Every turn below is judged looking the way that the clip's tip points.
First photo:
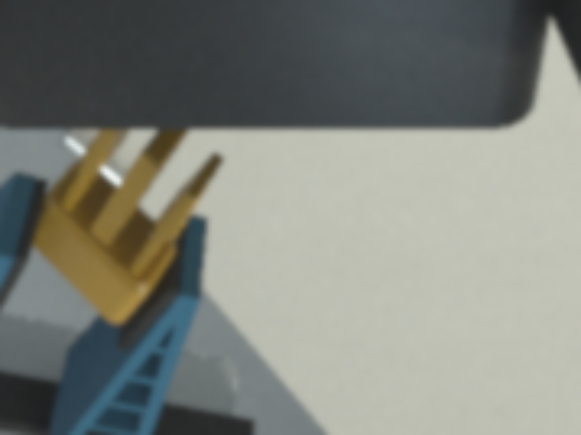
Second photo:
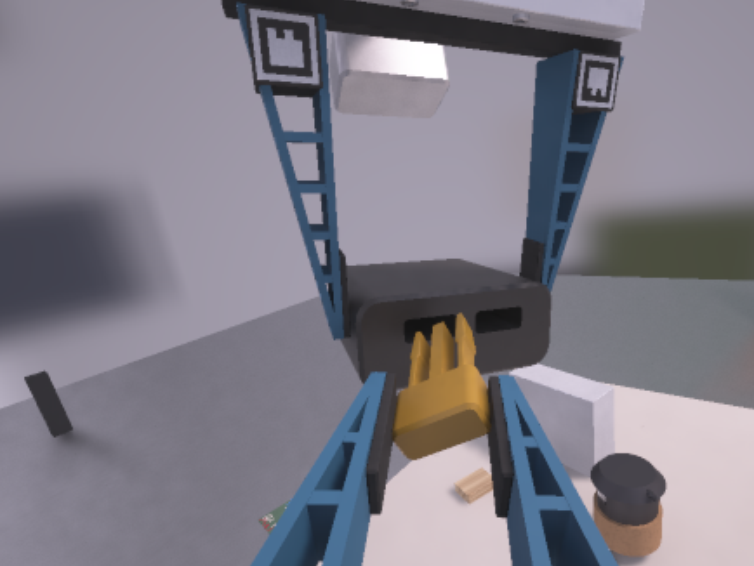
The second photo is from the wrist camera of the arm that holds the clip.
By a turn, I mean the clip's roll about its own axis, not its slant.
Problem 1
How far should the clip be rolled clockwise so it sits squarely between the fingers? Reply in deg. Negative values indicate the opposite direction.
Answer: 29
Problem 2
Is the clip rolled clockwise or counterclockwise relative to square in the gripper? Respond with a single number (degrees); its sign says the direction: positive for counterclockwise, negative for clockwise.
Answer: 29
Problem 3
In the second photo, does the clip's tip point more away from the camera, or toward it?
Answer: Away
